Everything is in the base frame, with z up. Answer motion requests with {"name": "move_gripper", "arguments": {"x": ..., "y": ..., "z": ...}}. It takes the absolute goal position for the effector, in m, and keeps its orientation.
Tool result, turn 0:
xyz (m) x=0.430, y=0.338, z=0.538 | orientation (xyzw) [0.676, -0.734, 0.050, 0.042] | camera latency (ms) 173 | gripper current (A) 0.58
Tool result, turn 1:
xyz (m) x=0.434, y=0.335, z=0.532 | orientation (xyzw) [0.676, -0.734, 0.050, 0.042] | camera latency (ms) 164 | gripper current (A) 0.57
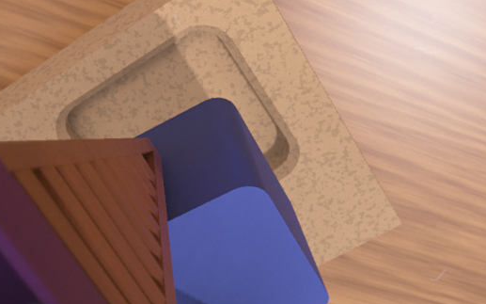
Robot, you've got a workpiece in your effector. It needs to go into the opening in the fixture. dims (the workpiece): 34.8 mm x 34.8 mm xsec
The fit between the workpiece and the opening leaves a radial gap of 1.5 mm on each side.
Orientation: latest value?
[0.676, -0.734, 0.050, 0.042]
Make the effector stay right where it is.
{"name": "move_gripper", "arguments": {"x": 0.434, "y": 0.335, "z": 0.532}}
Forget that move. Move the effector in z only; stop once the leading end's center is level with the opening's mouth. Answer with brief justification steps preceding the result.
Now at x=0.434, y=0.335, z=0.532
Move by x=0.000, y=0.000, z=-0.019
x: 0.434 + 0.000 = 0.434
y: 0.335 + 0.000 = 0.335
z: 0.532 - 0.019 = 0.513
=> {"name": "move_gripper", "arguments": {"x": 0.434, "y": 0.335, "z": 0.513}}
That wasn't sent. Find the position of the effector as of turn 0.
x=0.430, y=0.338, z=0.538
